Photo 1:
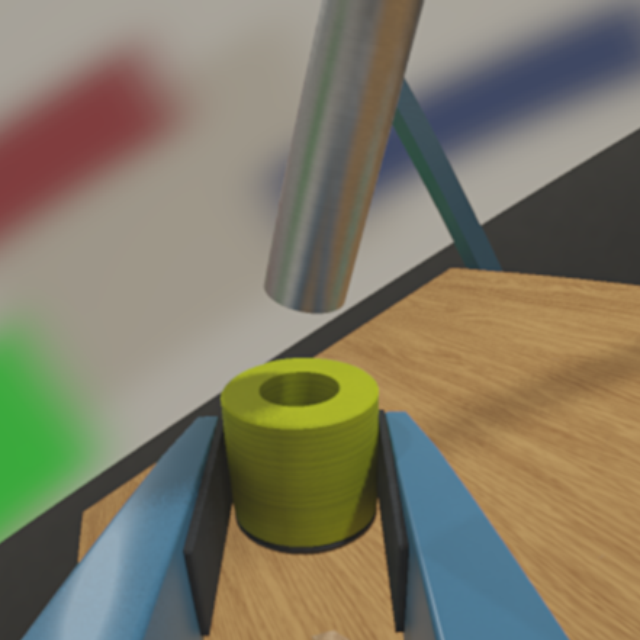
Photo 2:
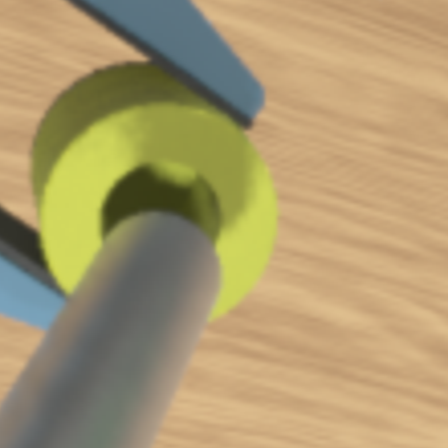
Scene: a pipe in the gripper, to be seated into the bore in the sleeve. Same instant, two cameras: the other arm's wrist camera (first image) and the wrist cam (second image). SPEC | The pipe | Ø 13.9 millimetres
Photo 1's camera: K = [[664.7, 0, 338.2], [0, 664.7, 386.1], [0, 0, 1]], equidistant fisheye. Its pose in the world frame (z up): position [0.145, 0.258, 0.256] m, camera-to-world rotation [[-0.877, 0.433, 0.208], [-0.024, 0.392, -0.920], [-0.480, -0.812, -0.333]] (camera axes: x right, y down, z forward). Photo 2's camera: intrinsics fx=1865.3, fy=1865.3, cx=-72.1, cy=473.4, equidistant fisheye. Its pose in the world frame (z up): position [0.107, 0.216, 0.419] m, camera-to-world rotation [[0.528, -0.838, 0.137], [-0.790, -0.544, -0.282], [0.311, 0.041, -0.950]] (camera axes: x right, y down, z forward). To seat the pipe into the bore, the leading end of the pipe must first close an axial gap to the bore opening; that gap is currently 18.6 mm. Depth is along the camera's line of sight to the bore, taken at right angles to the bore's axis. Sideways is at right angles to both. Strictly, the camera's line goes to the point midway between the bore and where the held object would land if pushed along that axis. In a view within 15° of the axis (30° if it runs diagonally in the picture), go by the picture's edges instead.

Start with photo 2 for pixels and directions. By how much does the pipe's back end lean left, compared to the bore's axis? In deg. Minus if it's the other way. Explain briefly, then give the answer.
Leading end at (159, 272)
30 mm back along its center line: (99, 384)
If it were straight, that would be at (195, 368)
The difference has a component of 95.3 px left
At about 10.59 px/mm, that's 95.3 / 10.59 = 9.0 mm
Its back end leans asin(9.0 / 30) = 17° that way, so its leading end points right
Final answer: 17
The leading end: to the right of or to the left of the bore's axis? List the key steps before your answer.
Leading end at (159, 272), bore at (160, 221)
Gap along the axis ≈ 18.6 mm
Pushed straight in, it lands at (141, 225)
Its miss has a component of 19.2 px left
Scale that way ≈ 8.43 px/mm
Offset = 19.2 / 8.43 = 2.3 mm
Final answer: left
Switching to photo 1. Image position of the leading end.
(304, 291)
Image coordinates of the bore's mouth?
(299, 388)
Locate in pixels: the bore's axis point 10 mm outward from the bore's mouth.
(296, 336)
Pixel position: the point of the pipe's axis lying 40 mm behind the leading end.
(359, 54)
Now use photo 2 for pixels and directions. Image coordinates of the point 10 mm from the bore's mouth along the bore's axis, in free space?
(170, 245)
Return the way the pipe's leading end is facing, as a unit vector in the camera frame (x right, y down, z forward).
[0.30, -0.45, 0.84]
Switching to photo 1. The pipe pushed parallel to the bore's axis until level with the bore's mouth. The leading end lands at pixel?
(308, 391)
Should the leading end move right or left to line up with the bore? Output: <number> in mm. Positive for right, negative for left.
-1.7
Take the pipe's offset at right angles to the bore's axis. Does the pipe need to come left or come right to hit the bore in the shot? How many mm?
Left, 1.7 mm
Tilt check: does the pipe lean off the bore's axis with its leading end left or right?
left
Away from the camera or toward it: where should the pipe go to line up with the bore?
Away from it
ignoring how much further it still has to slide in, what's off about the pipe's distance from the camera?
it's too close
